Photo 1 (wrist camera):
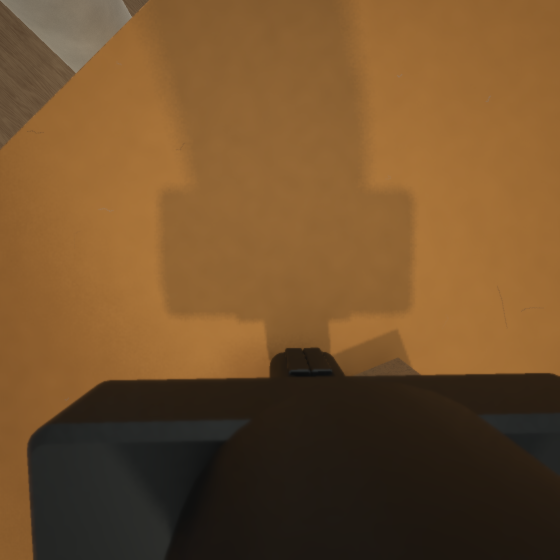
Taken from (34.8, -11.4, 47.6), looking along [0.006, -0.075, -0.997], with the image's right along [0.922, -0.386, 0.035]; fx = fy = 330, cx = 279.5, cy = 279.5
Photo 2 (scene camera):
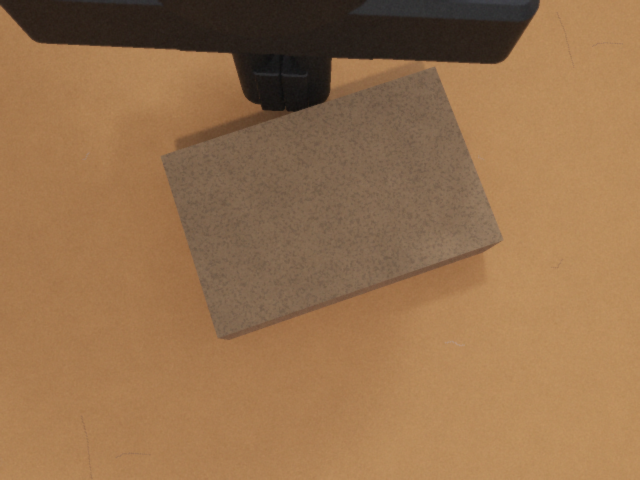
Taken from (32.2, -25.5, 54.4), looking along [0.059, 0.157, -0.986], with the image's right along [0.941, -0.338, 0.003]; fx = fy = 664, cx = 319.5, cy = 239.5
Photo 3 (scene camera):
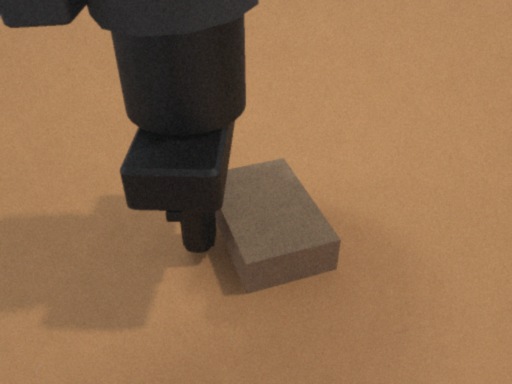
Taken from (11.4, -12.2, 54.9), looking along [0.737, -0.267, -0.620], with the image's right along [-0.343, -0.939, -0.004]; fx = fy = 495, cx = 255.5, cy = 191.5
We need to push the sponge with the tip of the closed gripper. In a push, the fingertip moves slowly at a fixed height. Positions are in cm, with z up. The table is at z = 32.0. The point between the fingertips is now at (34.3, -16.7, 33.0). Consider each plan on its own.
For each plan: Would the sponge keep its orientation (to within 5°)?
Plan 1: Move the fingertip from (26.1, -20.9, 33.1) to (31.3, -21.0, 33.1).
Yes.
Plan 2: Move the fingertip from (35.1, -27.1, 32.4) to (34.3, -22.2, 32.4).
Yes.
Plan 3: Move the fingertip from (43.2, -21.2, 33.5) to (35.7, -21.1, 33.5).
Yes.
